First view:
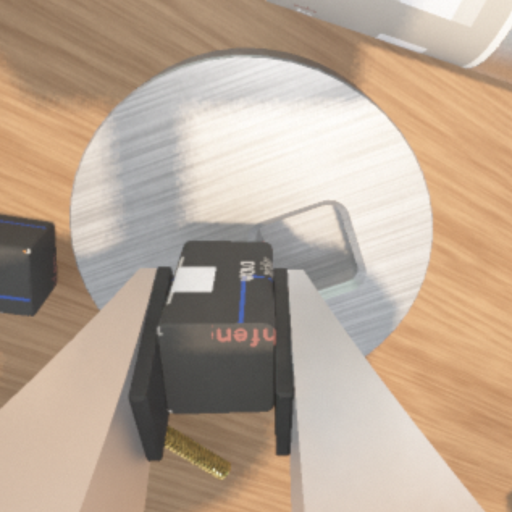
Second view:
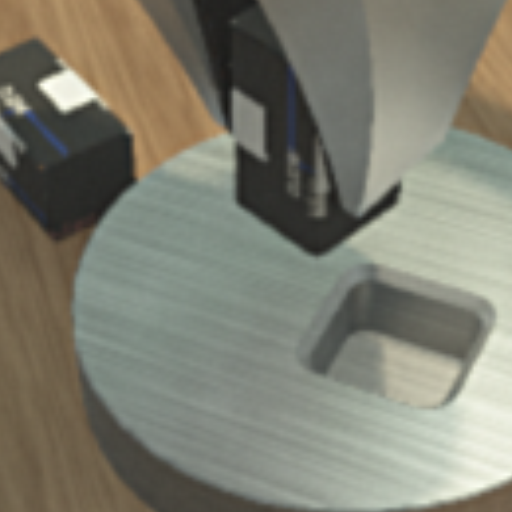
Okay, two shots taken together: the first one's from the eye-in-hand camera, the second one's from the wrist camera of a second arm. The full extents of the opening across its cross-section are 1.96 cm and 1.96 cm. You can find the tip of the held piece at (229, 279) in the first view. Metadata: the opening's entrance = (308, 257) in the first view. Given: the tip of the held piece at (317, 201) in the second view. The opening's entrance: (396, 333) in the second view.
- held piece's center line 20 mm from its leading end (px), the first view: (223, 335)
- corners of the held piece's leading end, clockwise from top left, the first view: (182, 239), (272, 241), (272, 315), (189, 316)
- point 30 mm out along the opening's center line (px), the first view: (321, 330)
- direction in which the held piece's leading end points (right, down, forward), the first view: [-0.12, -0.53, 0.84]
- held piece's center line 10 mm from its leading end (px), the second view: (318, 145)
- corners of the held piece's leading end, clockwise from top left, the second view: (230, 202), (317, 144), (405, 201), (316, 262)
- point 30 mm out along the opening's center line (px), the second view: (410, 167)
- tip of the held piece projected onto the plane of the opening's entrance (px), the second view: (315, 268)
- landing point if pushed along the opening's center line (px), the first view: (233, 252)
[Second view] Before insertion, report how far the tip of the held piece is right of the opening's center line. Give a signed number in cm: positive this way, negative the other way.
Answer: -1.17
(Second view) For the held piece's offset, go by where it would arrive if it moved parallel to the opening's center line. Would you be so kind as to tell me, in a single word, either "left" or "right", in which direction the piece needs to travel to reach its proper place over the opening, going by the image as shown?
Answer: right
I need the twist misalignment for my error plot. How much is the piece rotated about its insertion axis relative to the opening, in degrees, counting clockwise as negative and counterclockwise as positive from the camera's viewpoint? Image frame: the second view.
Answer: -21°
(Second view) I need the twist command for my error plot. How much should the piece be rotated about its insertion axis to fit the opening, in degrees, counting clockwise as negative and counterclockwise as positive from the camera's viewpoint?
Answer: 21°
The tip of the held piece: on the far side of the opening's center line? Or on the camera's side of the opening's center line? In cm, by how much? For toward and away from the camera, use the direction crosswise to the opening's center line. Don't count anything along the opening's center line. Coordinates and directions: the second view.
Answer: 1.19 cm to the far side
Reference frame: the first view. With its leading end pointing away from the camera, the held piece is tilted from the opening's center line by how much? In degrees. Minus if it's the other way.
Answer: 0
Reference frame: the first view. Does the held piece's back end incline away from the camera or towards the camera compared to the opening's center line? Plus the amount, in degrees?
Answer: 0°
